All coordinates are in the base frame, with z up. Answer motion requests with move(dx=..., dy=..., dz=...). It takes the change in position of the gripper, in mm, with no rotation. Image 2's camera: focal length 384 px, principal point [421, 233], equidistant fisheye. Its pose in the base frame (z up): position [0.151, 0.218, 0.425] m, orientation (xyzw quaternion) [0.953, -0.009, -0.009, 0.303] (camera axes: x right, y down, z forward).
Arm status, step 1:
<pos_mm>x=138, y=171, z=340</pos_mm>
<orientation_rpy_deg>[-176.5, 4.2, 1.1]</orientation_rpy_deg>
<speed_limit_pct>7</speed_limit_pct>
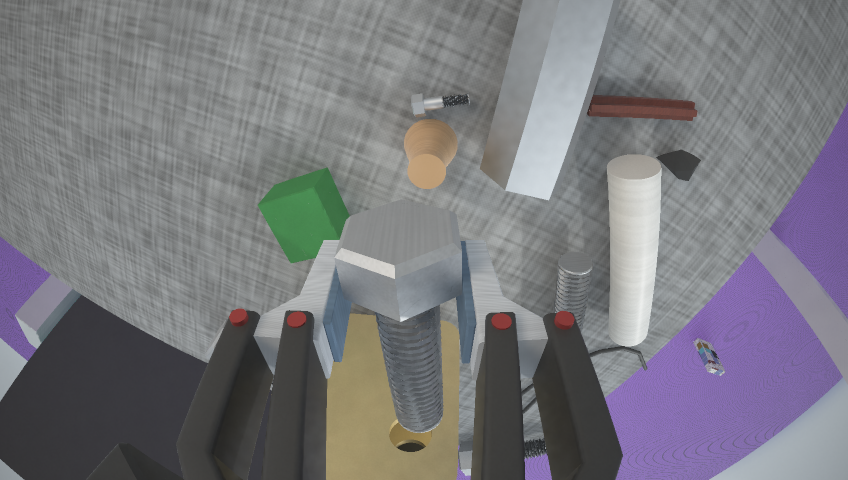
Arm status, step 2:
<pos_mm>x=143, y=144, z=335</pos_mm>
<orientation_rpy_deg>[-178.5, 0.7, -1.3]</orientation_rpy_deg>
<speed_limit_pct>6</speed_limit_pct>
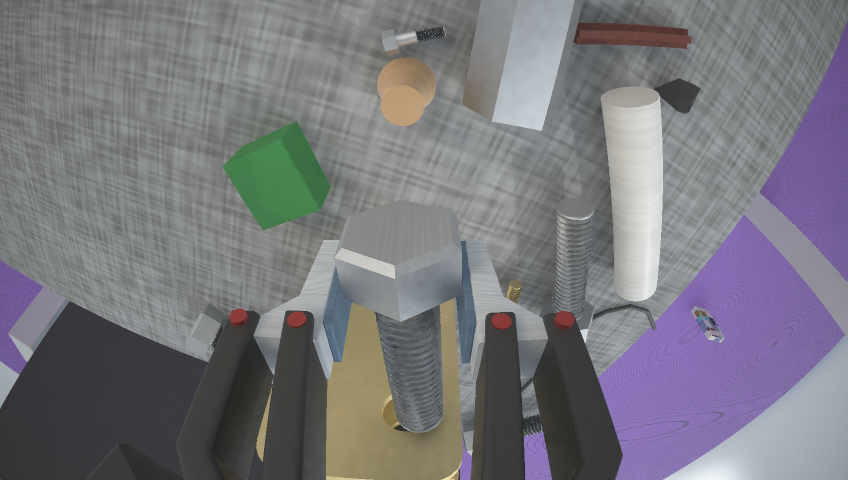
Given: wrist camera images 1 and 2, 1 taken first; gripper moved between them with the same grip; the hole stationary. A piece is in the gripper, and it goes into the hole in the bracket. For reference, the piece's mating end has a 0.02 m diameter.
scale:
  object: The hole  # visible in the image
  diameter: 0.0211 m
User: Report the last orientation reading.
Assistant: [-178.5, 0.7, -1.3]
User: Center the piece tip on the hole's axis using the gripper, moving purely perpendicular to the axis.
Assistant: move(dx=-6, dy=0, dz=-4)
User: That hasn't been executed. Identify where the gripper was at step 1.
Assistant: x=138, y=171, z=340
